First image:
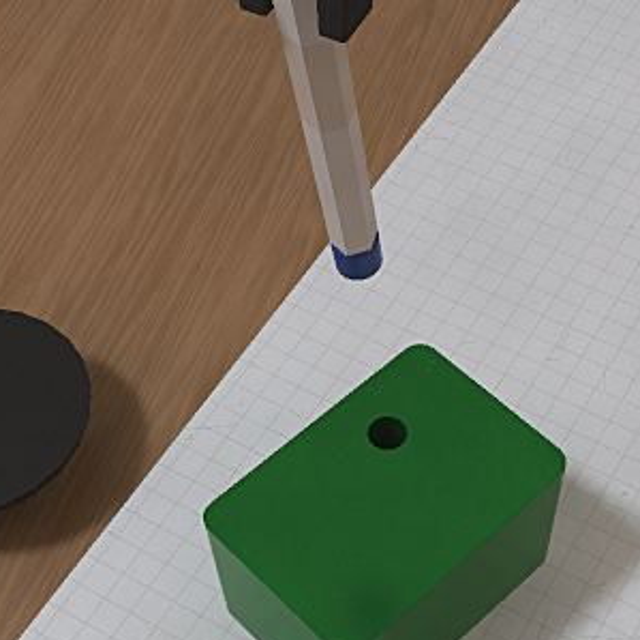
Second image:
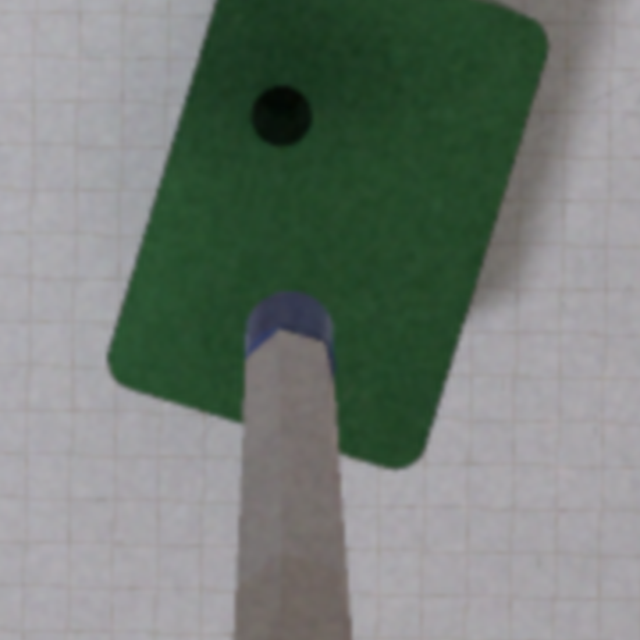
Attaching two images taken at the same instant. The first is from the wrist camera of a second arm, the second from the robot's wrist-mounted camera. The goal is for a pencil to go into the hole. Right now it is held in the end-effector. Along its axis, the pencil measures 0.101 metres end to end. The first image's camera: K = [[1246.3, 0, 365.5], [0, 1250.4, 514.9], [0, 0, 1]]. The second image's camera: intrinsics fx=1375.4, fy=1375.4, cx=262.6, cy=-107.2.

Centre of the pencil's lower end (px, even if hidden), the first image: [359, 262]
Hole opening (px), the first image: [387, 433]
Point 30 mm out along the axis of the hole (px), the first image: [386, 367]
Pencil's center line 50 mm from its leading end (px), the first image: [327, 106]
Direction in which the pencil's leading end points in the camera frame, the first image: [0.11, 0.37, 0.92]
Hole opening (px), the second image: [281, 116]
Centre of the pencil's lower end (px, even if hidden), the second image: [289, 327]
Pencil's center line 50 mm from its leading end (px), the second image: [293, 616]
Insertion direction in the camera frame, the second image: [0.00, -0.01, 1.00]
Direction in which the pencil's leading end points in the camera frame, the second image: [0.01, -0.18, 0.98]
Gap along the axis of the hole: 81.0 mm
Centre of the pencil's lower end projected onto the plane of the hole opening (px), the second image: [282, 181]
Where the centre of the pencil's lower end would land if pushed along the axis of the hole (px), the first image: [367, 464]
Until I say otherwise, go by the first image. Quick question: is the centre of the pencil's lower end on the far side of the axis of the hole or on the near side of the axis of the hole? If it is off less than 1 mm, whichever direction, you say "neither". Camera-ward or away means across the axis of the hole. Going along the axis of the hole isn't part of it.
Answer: Near side
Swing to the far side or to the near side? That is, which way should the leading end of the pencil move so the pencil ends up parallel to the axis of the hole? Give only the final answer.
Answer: Near side
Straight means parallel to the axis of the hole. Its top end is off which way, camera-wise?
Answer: Toward the camera.
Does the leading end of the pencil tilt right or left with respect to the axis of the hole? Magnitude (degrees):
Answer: Right, 5.2 degrees
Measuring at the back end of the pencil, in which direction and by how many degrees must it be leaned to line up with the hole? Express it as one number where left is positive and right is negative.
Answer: -5.2°
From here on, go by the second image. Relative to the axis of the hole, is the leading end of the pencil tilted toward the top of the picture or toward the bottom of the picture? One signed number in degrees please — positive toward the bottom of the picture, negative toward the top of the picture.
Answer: -9.7
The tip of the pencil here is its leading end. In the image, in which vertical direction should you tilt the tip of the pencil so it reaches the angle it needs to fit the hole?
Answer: Down
